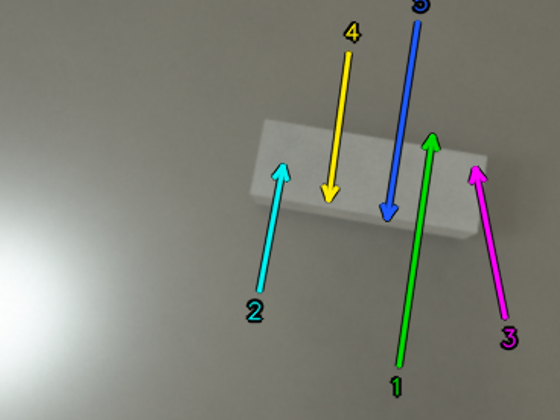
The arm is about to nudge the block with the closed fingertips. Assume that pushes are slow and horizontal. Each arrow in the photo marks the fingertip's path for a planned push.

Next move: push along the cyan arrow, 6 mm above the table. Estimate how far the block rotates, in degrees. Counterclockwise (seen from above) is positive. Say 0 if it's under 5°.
-36

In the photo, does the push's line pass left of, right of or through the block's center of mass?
Left of it

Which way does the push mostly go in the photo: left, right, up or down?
up

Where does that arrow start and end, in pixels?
From (259, 290) to (283, 166)
